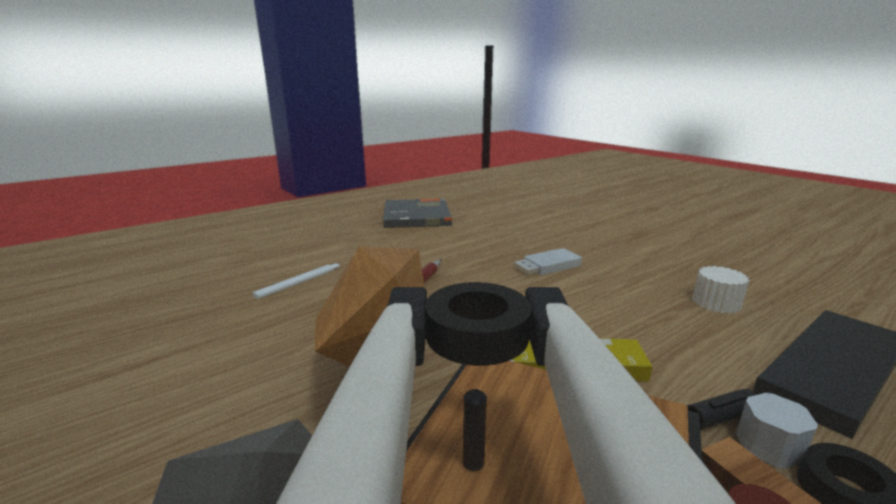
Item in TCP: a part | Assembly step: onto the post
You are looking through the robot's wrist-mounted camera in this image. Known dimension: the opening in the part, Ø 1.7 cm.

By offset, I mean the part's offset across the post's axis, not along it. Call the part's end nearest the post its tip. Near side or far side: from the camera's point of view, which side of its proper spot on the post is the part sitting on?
Far side
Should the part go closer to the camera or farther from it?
Closer
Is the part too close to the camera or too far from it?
Too far
